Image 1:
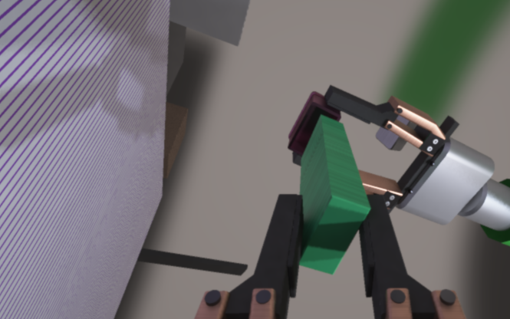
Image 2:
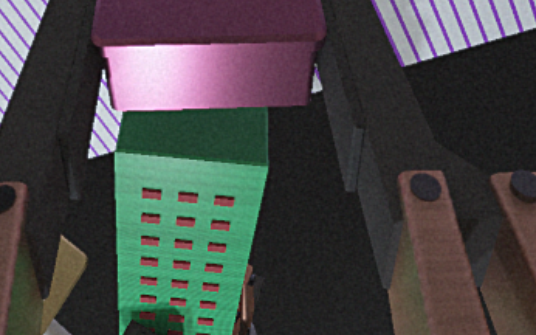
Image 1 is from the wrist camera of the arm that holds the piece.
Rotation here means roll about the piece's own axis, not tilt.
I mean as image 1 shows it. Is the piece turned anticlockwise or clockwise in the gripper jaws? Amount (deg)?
Clockwise, 23.8°
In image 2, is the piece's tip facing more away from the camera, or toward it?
Toward
